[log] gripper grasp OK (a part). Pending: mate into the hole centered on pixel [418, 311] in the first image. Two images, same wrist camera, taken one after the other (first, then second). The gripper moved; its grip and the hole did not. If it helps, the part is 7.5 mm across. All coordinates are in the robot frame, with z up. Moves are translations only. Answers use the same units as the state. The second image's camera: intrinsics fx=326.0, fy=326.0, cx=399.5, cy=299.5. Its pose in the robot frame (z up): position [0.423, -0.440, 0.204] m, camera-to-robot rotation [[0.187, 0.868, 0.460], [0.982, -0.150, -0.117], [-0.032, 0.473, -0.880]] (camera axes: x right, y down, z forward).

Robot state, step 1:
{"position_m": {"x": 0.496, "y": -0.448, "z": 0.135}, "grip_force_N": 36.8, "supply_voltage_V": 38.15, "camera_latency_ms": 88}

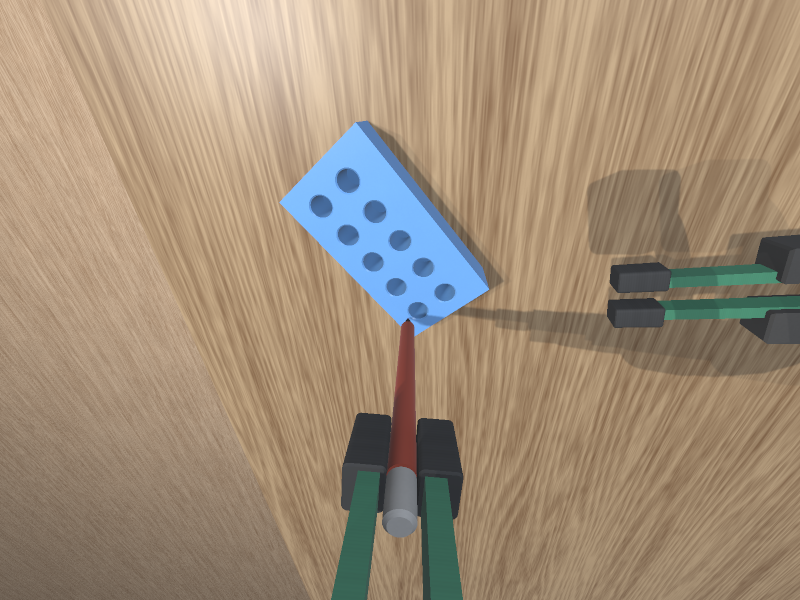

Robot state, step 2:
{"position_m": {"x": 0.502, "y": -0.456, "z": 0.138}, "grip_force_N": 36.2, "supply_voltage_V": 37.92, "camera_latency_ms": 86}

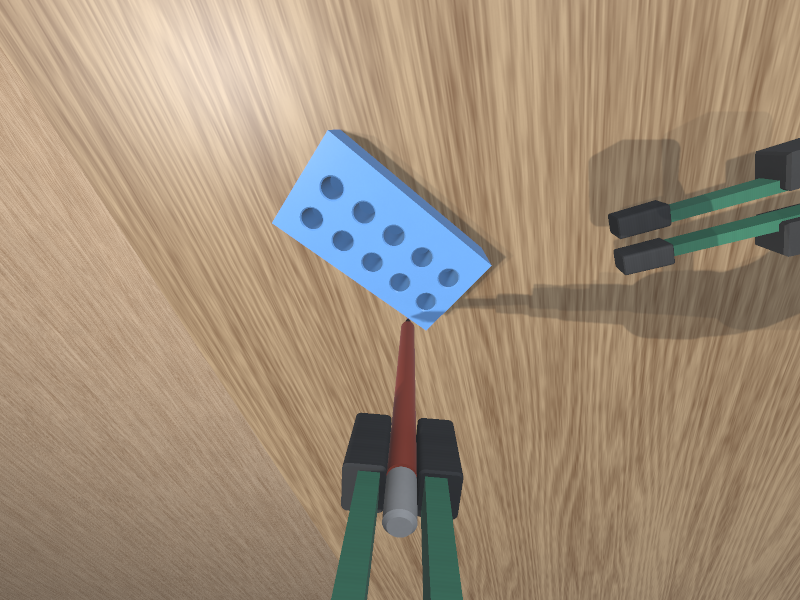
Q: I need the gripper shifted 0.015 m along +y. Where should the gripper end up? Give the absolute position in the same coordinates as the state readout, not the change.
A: {"x": 0.502, "y": -0.441, "z": 0.138}
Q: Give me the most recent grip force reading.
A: 36.2 N
